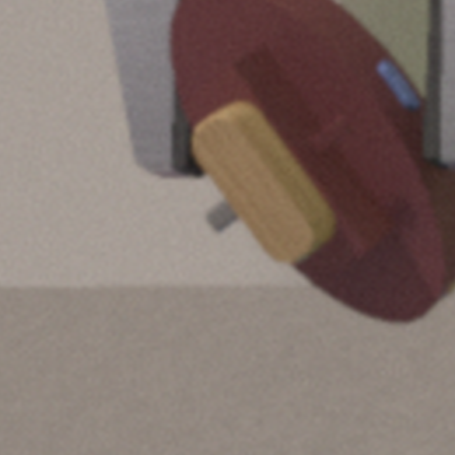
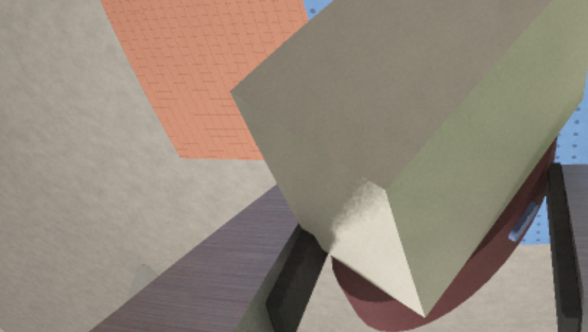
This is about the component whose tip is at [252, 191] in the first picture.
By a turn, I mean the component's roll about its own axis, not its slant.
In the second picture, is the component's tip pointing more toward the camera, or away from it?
Away

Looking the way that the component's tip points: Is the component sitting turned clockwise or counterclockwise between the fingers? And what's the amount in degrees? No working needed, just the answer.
31° clockwise
